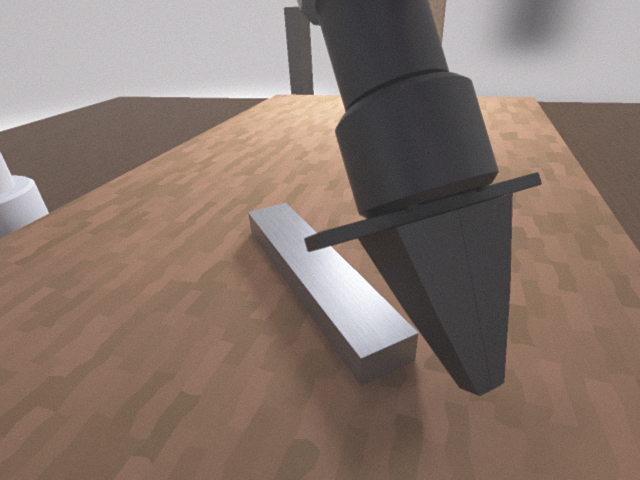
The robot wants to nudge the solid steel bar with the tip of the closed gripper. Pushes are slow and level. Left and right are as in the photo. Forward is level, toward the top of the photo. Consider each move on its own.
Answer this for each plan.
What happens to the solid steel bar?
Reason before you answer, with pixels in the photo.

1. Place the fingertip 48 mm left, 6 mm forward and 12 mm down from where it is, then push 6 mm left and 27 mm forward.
Center of mass: (313, 270)
Path: (364, 398) to (347, 352)
Looking along the push, its line passes 1 mm right of the center of mass.
That leaves almost no lever to turn it.
Answer: It slides along with almost no turn.

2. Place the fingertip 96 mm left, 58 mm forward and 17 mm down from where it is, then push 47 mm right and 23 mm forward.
Center of mass: (313, 270)
Path: (270, 327) to (349, 297)
Looking along the push, its line passes 34 mm right of the center of mass.
Pushing on the right turns it counterclockwise.
Answer: It slides, and turns counterclockwise by about 25° (seen from above).

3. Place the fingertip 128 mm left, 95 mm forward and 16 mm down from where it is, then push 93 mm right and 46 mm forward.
Center of mass: (313, 270)
Path: (228, 288) to (364, 244)
Looking along the push, its line passes 13 mm left of the center of mass.
Pushing on the left turns it clockwise.
Answer: It slides, and turns clockwise by about 45° (seen from above).

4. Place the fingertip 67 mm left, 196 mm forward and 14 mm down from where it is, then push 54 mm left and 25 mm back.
Center of mass: (313, 270)
Path: (321, 210) to (256, 227)
Looking along the push, its line passes 77 mm right of the center of mass.
Pushing on the right turns it counterclockwise.
Answer: It slides, and turns counterclockwise by about 20° (seen from above).

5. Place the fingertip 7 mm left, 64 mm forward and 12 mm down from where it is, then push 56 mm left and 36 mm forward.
Center of mass: (313, 270)
Path: (426, 307) to (327, 274)
Looking along the push, its line passes 2 mm left of the center of mass.
The fingertip meets that side 59° from head-on, so it slides along it, and the force ends up left of the center of mass.
That turns it clockwise.
Answer: It slides, and turns clockwise by about 10° (seen from above).

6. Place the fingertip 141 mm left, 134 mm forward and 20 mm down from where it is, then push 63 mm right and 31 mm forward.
Center of mass: (313, 270)
Path: (222, 260) to (308, 235)
Looking along the push, its line passes 54 mm left of the center of mass.
Pushing on the left turns it clockwise.
Answer: It slides, and turns clockwise by about 25° (seen from above).

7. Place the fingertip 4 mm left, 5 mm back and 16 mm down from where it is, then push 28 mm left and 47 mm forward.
Center of mass: (313, 270)
Path: (470, 422) to (387, 342)
The line of the push goes through the center of mass.
That leaves almost no lever to turn it.
Answer: It slides along with almost no turn.

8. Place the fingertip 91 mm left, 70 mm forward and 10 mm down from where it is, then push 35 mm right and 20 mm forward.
Center of mass: (313, 270)
Path: (280, 303) to (338, 280)
Looking along the push, its line passes 24 mm right of the center of mass.
Pushing on the right turns it counterclockwise.
Answer: It slides, and turns counterclockwise by about 20° (seen from above).
